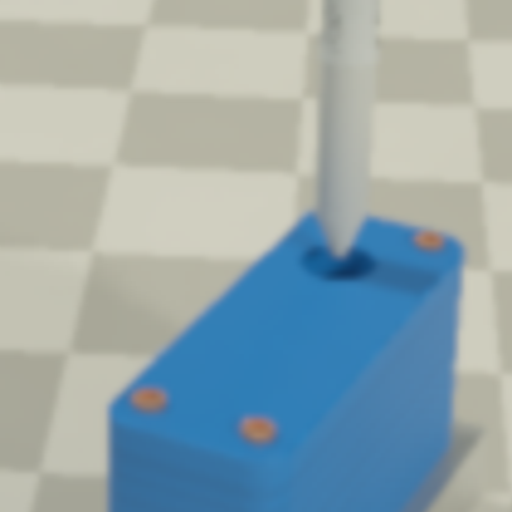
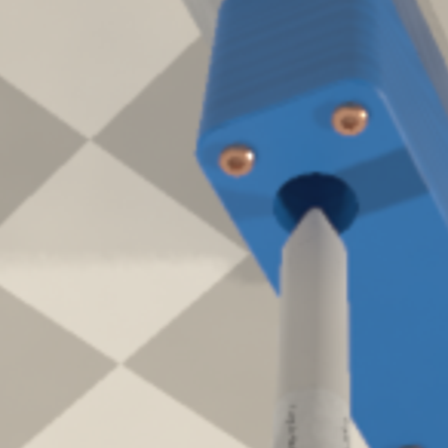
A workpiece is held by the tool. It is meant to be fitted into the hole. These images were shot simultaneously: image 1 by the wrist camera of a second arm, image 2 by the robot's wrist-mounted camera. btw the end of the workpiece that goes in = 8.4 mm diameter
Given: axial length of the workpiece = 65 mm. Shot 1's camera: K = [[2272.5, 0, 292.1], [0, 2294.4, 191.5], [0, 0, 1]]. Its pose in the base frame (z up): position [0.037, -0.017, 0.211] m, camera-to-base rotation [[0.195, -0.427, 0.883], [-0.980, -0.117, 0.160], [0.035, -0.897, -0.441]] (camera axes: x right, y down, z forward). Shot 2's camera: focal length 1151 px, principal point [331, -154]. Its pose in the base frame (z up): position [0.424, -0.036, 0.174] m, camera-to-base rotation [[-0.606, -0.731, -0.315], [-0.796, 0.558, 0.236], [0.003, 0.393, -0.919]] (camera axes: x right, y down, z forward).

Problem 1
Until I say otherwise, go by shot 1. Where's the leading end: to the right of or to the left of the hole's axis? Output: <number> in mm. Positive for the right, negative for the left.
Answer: 0

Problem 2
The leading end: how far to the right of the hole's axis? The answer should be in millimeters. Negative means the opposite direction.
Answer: 0

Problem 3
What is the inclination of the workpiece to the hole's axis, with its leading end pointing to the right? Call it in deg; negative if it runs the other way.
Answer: 0.0

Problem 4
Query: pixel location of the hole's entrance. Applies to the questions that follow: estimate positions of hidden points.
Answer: [338, 262]

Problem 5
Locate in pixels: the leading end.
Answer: [338, 252]

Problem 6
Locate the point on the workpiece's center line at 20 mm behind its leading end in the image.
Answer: [344, 131]

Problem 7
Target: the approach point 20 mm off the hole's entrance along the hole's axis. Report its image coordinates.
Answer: [344, 142]

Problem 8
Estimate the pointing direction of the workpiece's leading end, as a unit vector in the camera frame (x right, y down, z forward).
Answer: [-0.03, 0.90, 0.44]

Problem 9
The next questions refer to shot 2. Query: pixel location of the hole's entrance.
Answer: [315, 207]

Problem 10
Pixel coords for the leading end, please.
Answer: [314, 215]

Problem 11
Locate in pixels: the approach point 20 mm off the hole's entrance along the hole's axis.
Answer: [314, 319]

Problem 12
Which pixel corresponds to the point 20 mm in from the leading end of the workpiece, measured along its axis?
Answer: [313, 330]

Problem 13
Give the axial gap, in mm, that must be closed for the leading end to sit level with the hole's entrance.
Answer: 2 mm

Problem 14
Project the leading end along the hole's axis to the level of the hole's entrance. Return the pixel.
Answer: [314, 206]

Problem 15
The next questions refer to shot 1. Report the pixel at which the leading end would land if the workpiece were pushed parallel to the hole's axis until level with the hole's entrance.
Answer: [338, 262]
